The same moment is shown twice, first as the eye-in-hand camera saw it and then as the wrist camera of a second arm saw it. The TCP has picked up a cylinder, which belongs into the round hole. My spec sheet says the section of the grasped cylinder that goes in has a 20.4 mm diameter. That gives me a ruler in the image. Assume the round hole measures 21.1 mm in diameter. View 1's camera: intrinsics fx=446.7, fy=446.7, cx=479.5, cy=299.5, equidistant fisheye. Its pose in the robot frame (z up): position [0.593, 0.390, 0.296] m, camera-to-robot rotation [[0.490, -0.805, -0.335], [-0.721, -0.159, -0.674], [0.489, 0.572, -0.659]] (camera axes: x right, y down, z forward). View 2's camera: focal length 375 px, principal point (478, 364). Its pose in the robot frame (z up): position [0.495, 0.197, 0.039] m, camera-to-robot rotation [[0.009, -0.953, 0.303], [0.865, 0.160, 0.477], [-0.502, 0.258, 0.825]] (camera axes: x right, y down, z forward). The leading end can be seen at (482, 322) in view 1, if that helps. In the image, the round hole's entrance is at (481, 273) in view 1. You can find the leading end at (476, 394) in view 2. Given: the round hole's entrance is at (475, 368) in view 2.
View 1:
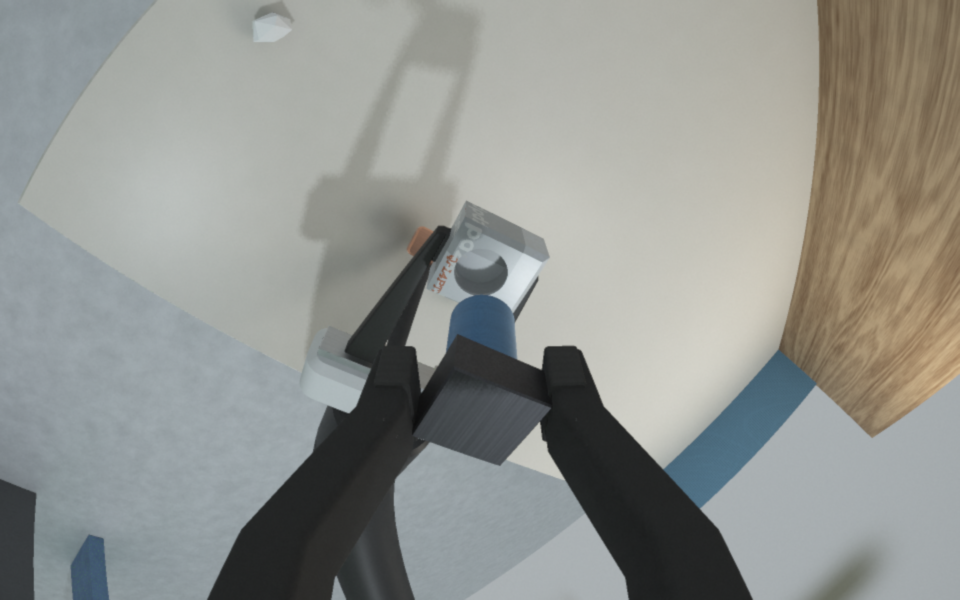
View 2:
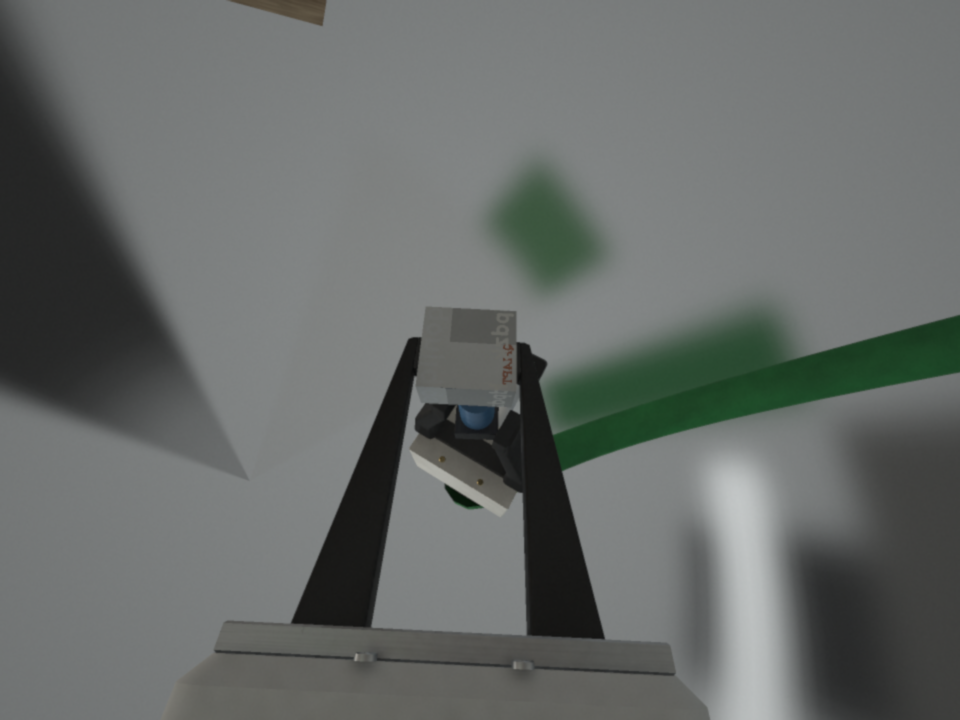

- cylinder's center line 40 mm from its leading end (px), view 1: (479, 413)
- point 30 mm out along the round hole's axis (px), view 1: (482, 316)
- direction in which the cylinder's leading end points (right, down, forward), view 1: [0.02, -0.51, 0.86]
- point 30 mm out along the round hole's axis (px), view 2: (474, 393)
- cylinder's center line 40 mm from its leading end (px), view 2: (477, 417)
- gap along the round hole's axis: 37 mm
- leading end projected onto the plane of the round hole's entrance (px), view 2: (477, 365)
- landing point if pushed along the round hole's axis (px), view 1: (480, 268)

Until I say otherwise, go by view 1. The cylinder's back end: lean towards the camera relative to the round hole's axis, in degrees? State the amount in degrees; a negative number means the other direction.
1

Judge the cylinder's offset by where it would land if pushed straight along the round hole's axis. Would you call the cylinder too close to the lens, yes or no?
Yes

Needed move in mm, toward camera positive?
-2 mm

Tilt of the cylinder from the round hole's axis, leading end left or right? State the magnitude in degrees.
right, 2°

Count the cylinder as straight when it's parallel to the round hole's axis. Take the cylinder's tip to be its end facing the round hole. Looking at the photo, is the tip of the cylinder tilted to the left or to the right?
To the right.
